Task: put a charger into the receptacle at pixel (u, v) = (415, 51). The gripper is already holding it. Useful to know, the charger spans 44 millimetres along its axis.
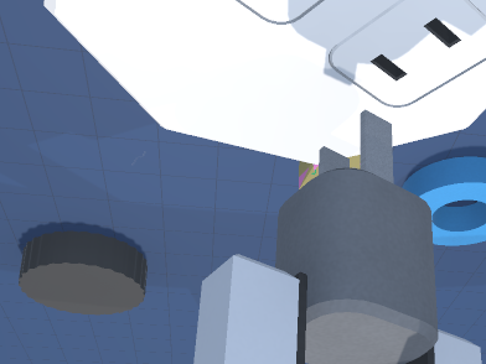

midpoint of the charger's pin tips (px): [354, 135]
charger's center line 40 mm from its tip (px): [354, 323]
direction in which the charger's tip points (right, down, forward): [0.00, -0.89, 0.46]
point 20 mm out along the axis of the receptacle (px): [422, 139]
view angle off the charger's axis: 49 degrees
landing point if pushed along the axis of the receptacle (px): [352, 84]

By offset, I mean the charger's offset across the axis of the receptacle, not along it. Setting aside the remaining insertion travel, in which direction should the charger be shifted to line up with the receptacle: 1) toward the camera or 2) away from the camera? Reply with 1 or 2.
1

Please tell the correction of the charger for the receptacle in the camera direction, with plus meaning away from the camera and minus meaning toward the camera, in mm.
-7.9 mm

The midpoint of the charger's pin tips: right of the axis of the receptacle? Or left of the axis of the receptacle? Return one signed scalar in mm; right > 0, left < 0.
-12.2

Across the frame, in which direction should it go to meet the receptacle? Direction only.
right

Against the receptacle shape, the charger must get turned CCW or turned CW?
CW

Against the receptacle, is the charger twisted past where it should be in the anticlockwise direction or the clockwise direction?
anticlockwise

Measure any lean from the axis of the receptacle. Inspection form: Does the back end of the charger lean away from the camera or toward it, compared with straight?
The back end leans 4° toward the camera.

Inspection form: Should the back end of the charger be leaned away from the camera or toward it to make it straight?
The back end should be leaned 4° away from the camera.

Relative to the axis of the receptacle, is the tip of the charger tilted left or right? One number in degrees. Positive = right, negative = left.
1
